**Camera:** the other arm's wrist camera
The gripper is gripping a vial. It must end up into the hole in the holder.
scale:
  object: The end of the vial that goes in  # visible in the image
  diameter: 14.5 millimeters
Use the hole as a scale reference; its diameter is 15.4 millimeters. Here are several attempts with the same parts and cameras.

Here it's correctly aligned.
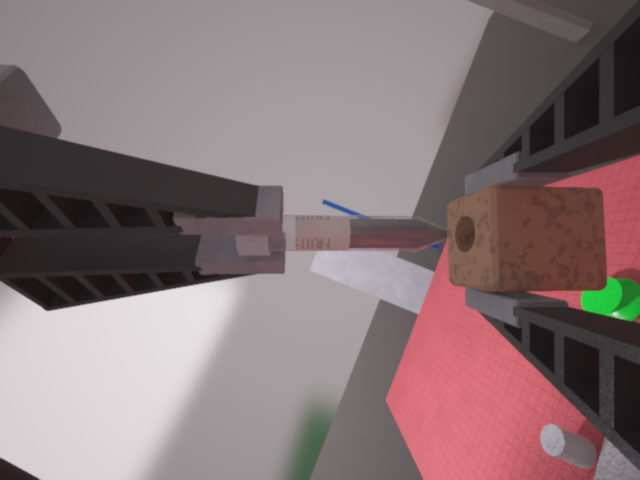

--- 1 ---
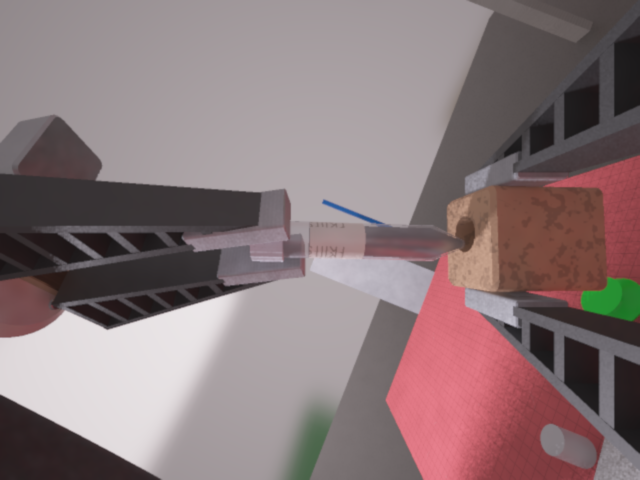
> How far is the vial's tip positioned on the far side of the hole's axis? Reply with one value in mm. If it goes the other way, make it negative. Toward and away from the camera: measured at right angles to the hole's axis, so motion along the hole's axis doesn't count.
-2.1
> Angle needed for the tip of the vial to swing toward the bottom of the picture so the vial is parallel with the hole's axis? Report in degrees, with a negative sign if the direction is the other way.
-1
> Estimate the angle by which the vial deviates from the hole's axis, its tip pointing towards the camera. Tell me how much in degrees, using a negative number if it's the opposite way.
0
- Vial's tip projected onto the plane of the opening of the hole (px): [467, 244]

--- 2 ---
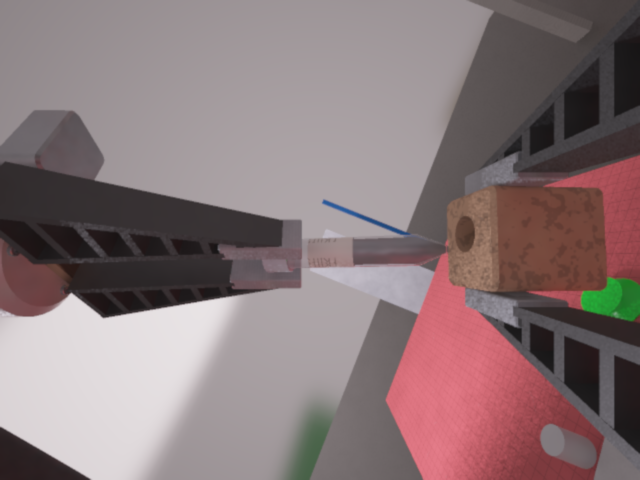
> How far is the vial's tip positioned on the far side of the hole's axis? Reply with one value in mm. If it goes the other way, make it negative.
9.2
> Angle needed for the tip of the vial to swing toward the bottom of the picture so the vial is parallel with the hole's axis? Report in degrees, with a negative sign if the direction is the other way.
2
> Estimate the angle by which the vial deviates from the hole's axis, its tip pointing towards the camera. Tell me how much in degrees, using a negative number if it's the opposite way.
15
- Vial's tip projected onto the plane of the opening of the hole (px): [453, 249]

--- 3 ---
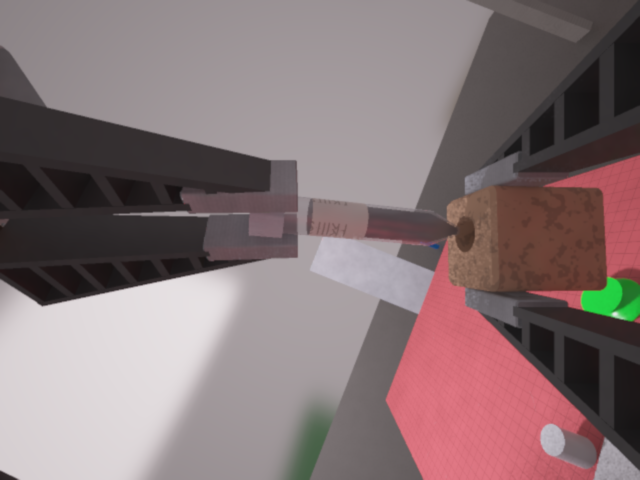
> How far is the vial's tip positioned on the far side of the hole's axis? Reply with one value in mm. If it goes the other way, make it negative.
1.1
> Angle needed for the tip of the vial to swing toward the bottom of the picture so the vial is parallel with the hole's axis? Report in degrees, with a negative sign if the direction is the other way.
-5
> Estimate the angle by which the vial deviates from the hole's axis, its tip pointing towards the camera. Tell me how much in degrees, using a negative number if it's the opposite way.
-6
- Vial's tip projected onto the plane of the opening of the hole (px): [463, 231]
